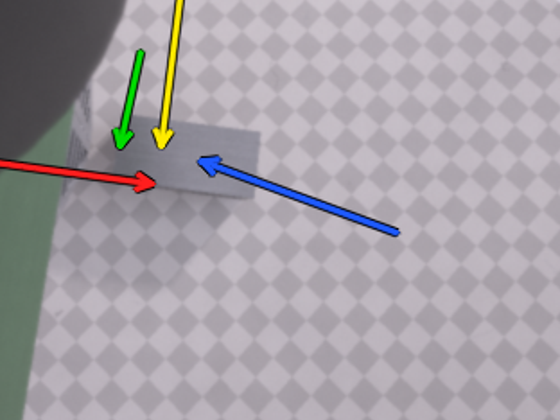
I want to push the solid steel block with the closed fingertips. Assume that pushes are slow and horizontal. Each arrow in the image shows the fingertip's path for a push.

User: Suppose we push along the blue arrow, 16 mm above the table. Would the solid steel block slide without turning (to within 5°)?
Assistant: Yes
